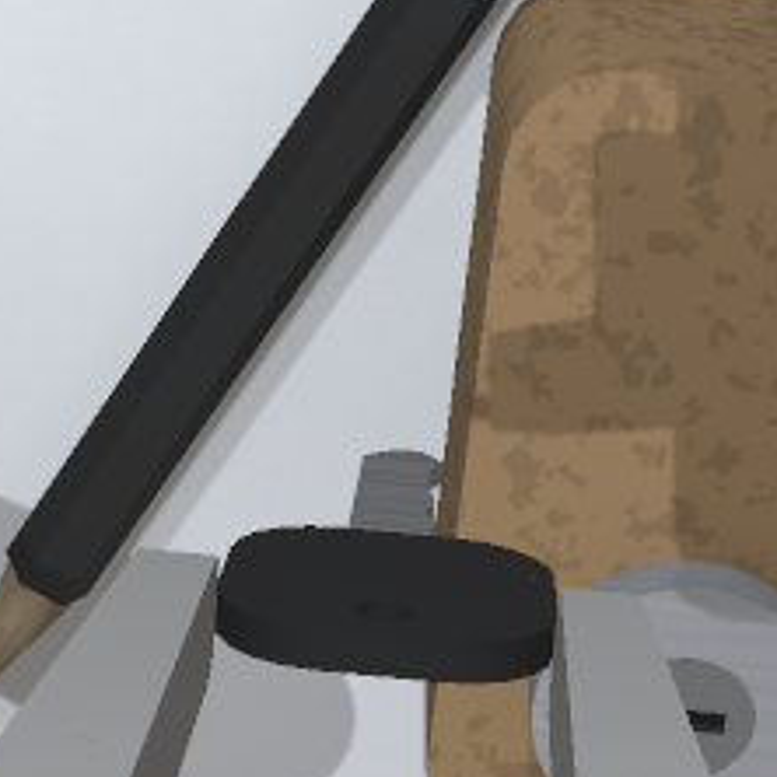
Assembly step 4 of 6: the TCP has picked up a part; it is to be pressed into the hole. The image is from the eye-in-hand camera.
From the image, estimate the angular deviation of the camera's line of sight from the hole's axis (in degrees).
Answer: 34.8°
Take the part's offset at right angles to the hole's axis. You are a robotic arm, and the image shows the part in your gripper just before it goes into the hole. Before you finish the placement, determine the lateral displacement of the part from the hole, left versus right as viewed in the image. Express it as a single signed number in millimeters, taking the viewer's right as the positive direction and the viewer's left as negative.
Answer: -22.1 mm
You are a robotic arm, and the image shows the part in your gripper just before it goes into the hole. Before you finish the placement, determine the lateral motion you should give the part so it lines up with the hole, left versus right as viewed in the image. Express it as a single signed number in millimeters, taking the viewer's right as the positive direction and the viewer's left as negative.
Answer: +22.1 mm
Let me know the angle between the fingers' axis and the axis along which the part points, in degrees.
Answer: 0.0°
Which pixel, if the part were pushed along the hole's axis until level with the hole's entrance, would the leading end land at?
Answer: [407, 408]
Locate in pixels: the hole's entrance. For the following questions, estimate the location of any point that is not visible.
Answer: [683, 720]
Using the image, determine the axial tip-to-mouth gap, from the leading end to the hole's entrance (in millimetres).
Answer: 9.6 mm
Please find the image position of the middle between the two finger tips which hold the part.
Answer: [384, 627]
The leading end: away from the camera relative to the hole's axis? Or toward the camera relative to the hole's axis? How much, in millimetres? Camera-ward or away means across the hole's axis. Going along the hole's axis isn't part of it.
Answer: Toward, 35.1 mm
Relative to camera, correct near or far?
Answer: Far
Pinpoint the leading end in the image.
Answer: [407, 461]
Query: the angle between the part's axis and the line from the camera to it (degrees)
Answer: 15.0°
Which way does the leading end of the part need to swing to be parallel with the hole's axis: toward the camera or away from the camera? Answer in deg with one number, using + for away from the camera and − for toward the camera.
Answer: -13.9
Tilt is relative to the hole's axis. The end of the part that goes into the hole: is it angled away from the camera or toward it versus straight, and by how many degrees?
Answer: Away from the camera, 13.9°
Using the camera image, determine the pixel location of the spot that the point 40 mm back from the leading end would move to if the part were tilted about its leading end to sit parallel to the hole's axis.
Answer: [407, 734]
